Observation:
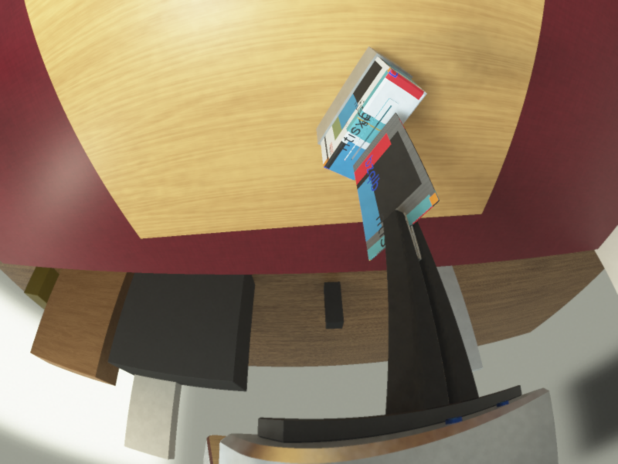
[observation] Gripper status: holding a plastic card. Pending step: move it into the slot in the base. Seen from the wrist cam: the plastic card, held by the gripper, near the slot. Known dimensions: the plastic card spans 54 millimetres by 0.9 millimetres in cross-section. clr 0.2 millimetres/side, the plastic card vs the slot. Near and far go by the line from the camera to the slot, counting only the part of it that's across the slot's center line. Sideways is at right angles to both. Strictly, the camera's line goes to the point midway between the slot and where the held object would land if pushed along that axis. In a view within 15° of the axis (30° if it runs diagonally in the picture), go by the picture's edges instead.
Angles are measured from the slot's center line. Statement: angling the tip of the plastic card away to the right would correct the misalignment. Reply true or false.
false
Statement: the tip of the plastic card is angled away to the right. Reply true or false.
true
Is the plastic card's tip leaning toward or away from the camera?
It's leaning toward the camera.
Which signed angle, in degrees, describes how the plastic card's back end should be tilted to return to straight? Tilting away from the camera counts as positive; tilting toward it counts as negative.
-2°
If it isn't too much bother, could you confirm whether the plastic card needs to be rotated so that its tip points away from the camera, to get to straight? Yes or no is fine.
Yes
